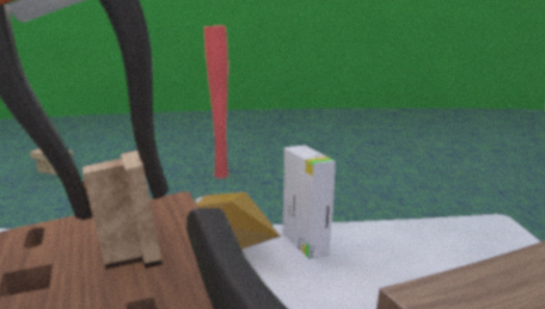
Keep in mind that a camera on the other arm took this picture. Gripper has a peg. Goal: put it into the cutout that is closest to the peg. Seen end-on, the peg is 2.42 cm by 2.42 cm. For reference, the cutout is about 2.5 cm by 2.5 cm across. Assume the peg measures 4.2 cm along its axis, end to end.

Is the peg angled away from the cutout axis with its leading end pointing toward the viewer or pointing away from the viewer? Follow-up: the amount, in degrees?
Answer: 0°

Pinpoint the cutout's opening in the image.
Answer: (131, 258)

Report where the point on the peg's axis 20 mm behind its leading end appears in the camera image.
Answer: (121, 212)

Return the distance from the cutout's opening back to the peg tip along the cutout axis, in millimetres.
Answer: 2.6

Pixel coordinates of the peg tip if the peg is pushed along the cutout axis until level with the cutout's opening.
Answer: (131, 258)

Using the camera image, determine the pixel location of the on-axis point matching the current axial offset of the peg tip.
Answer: (130, 253)
